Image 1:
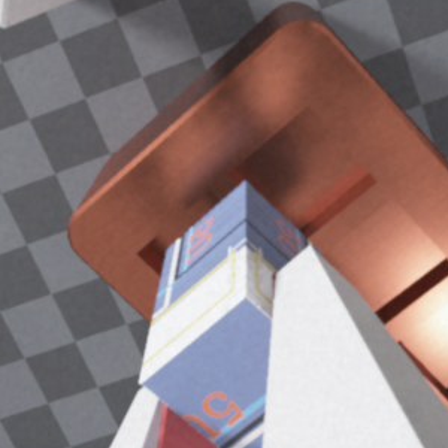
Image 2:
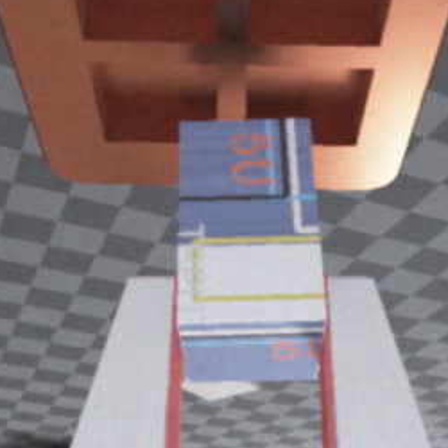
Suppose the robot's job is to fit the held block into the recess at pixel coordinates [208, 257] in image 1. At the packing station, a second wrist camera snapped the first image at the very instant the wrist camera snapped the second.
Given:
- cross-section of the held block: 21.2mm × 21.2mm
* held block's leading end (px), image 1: (244, 250)
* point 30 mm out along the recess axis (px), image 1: (196, 339)
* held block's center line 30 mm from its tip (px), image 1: (243, 351)
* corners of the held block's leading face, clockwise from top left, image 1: (167, 249), (245, 180), (320, 251), (242, 315)
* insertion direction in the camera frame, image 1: [0.02, -0.25, 0.97]
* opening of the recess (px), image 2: (305, 109)
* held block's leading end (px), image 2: (245, 160)
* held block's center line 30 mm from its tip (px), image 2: (250, 311)
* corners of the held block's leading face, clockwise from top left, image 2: (180, 121), (309, 118), (302, 195), (188, 198)
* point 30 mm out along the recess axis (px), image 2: (310, 253)
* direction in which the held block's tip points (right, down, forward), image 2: [-0.03, -0.87, 0.48]
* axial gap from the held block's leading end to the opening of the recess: 11.5 mm
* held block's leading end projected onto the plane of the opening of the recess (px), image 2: (245, 108)
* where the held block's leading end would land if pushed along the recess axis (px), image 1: (244, 225)
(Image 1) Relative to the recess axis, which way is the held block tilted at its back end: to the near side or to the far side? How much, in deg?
far side, 4°
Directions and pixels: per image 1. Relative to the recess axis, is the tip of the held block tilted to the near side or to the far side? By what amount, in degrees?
near side, 4°
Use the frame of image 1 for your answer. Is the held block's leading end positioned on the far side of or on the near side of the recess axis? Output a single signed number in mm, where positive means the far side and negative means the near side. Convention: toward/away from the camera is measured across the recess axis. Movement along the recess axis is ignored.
-8.1
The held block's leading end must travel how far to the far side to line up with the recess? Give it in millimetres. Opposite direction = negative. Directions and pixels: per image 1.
8.1
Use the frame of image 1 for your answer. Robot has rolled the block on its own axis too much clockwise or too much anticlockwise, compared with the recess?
anticlockwise
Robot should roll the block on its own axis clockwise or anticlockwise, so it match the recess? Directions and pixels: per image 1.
clockwise
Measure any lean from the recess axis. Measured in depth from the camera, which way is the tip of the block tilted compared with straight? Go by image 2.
Away from the camera
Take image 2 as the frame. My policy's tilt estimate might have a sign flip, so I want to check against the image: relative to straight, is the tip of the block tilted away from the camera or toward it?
The tip is tilted away from the camera.
